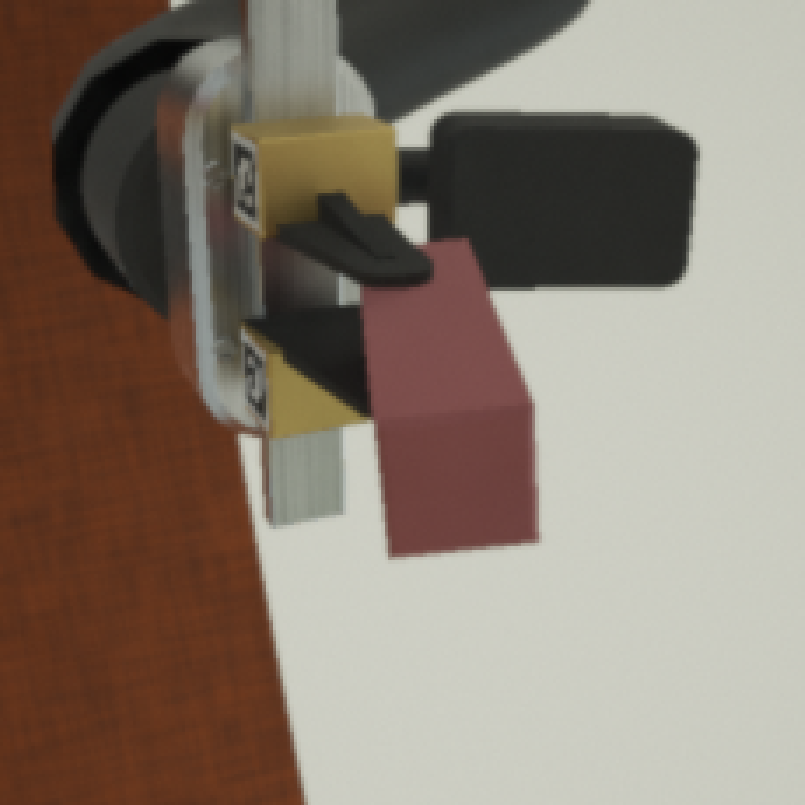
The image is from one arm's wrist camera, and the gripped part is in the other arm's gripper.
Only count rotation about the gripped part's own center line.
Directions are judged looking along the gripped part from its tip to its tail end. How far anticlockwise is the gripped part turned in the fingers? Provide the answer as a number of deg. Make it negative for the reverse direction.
5

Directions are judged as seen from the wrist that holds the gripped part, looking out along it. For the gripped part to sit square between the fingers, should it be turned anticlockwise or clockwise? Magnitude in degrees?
anticlockwise, 5 deg
